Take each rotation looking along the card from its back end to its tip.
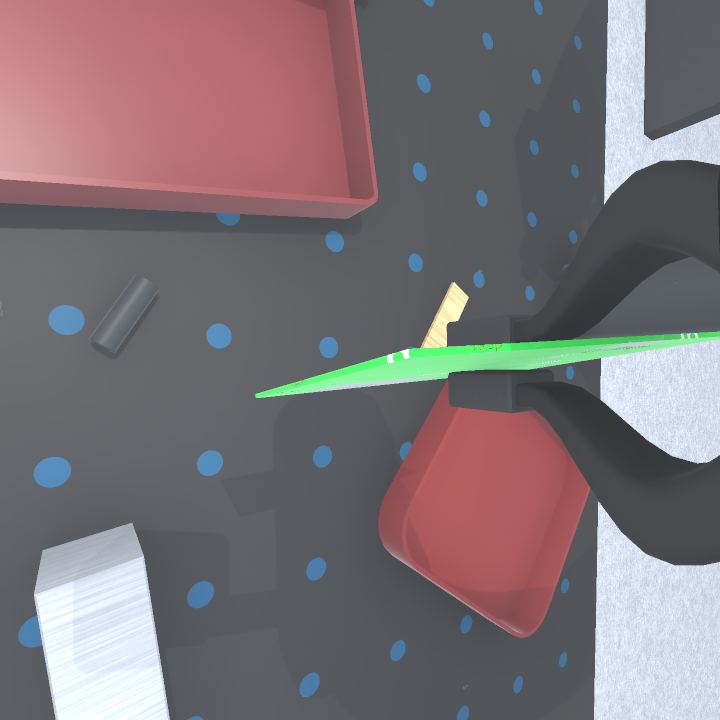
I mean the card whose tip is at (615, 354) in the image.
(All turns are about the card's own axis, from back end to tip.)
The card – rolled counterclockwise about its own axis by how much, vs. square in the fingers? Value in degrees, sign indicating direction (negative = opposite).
8

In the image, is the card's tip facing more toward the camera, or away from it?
away

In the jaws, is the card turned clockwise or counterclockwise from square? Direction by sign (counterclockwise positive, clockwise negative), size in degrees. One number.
8
